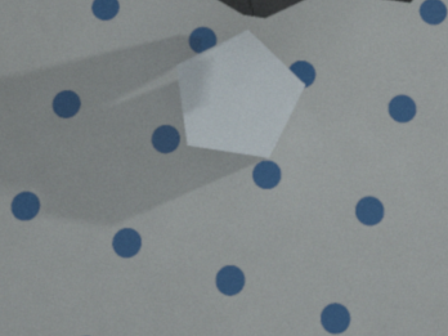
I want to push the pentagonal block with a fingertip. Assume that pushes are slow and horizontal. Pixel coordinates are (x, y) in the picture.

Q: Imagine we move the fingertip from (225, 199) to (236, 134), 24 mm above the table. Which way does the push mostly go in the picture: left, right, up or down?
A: up

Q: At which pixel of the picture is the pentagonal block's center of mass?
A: (240, 101)

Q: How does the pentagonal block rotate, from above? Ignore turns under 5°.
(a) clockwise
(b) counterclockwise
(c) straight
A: c
